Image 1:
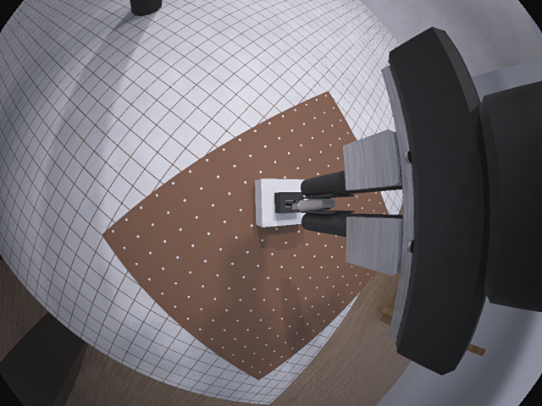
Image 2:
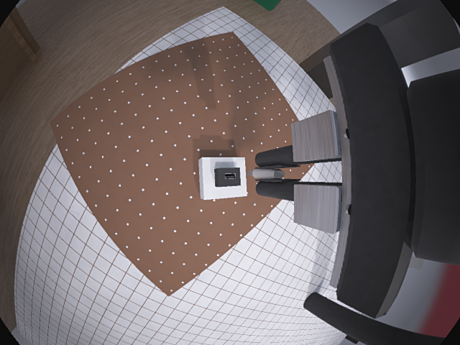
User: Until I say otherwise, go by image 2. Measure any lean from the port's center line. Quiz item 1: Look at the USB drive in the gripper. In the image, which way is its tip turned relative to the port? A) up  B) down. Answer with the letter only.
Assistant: A
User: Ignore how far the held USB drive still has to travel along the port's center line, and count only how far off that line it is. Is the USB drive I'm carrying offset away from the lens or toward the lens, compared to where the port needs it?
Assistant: It's offset away from the lens.
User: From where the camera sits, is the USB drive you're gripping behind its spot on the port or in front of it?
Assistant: Behind
